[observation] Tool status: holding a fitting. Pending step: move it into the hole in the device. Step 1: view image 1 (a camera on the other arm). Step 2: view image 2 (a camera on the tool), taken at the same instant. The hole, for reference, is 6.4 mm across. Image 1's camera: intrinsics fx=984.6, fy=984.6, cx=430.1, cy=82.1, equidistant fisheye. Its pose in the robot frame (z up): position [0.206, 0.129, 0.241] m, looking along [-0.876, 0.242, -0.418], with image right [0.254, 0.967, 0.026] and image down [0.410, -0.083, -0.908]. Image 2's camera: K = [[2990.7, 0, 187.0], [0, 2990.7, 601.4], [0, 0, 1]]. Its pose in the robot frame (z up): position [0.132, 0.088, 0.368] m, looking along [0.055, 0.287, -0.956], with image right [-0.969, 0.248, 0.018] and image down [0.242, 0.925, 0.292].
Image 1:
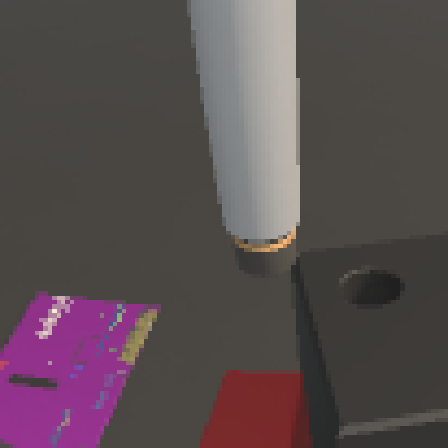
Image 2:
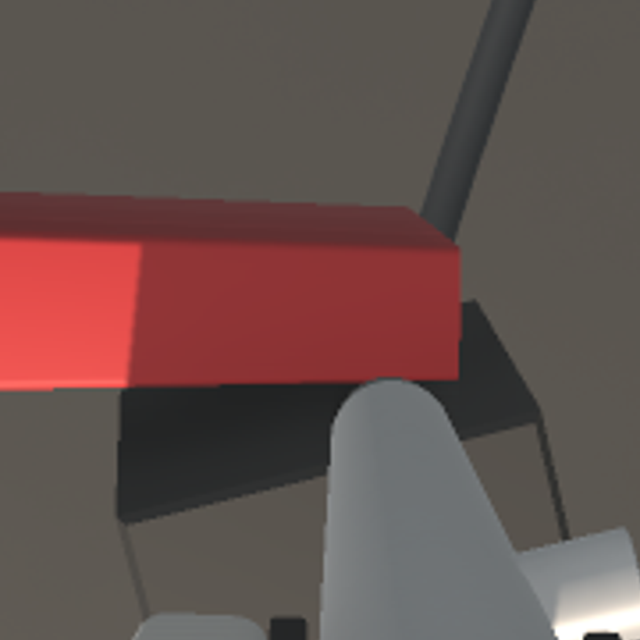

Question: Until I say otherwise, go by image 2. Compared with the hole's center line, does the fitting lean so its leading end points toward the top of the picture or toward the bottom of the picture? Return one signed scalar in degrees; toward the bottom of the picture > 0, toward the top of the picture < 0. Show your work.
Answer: Leading end at (388, 422)
30 mm back along its center line: (412, 543)
If it were straight, that would be at (432, 546)
The difference has a component of 3.8 px toward the top of the picture
At about 18.29 px/mm, that's 3.8 / 18.29 = 0.2 mm
Its rear end leans asin(0.2 / 30) = 0° that way
Answer: 0
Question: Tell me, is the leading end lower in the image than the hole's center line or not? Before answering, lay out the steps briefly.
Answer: Leading end at (388, 422), hole at (438, 548)
Gap along the axis ≈ 6.2 mm
Pushed straight in, it lands at (380, 401)
Its miss has a component of 147.4 px toward the top of the picture
Scale that way ≈ 14.98 px/mm
Offset = 147.4 / 14.98 = 9.8 mm
Answer: No
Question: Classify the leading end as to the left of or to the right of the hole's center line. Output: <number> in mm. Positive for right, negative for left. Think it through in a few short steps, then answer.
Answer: Leading end at (388, 422), hole at (438, 548)
Gap along the axis ≈ 6.2 mm
Pushed straight in, it lands at (380, 401)
Its miss has a component of 61.4 px left
Scale that way ≈ 15.38 px/mm
Offset = 61.4 / 15.38 = 4.0 mm
Answer: -4.0
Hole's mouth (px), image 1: (370, 287)
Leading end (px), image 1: (266, 259)
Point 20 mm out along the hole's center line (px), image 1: (366, 114)
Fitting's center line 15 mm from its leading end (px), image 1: (252, 124)
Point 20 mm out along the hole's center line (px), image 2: (470, 636)
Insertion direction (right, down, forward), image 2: [-0.01, -0.28, 0.96]
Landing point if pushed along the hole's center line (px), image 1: (271, 308)
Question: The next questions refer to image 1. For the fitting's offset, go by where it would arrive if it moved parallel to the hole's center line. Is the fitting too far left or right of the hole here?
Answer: left
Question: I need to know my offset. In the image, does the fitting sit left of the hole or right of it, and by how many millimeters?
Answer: Left of it, 10.3 mm
